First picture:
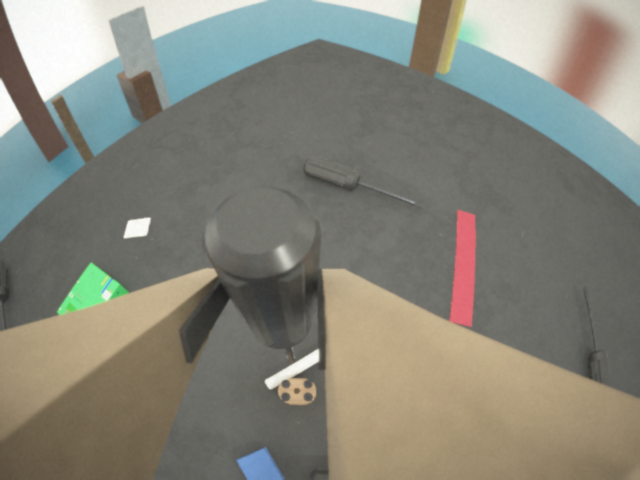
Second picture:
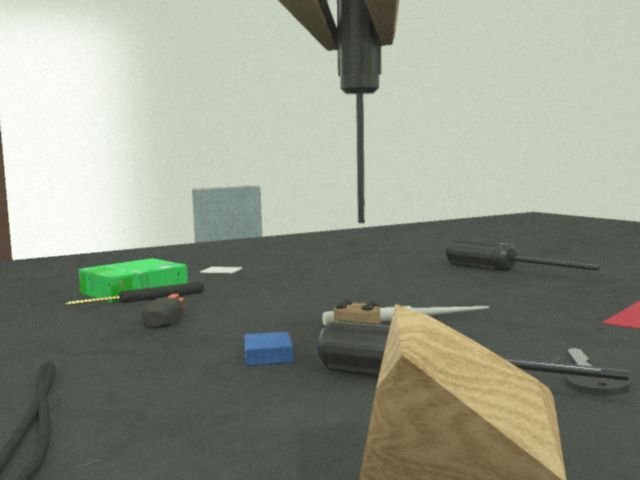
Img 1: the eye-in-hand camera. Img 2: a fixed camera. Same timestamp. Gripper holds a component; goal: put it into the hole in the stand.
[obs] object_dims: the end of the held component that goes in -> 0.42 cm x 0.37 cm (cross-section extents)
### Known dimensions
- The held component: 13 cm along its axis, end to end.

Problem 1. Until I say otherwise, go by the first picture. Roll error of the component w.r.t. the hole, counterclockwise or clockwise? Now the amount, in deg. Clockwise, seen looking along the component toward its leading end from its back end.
Hard to tell from this view: somewhere between 21° clockwise and 19° counterclockwise. I'd look again from closer, or from another side.
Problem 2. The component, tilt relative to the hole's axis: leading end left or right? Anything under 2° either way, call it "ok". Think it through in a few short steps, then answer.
Leading end at x=291, y=361
50 mm back along its center line: x=285, y=337
If it were straight, that would be at x=283, y=336
The difference has a component of 1.8 px right
At about 2.42 px/mm, that's 1.8 / 2.42 = 0.7 mm
Its back end leans asin(0.7 / 50) = 1° that way, so its leading end points left
So: ok
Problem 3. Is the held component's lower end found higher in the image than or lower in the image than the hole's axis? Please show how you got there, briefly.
Leading end at x=291, y=361, hole at x=296, y=390
Gap along the axis ≈ 45.0 mm
Pushed straight in, it lands at x=296, y=373
Its miss has a component of 17.0 px toward the top of the picture
Scale that way ≈ 1.38 px/mm
Offset = 17.0 / 1.38 = 12.3 mm
So: Higher
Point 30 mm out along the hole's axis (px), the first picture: x=294, y=385
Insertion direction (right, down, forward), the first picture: [-0.02, 0.56, 0.83]
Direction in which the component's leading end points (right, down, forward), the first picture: [-0.03, 0.56, 0.83]
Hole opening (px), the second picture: x=356, y=306
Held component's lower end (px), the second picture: x=361, y=223
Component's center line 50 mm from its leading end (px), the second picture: x=360, y=133
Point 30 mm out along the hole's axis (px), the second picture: x=355, y=253
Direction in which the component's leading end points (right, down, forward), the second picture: [0.02, 0.99, 0.15]
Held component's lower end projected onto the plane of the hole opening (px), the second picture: x=362, y=301
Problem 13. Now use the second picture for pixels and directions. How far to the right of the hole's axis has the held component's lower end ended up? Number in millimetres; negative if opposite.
3.5
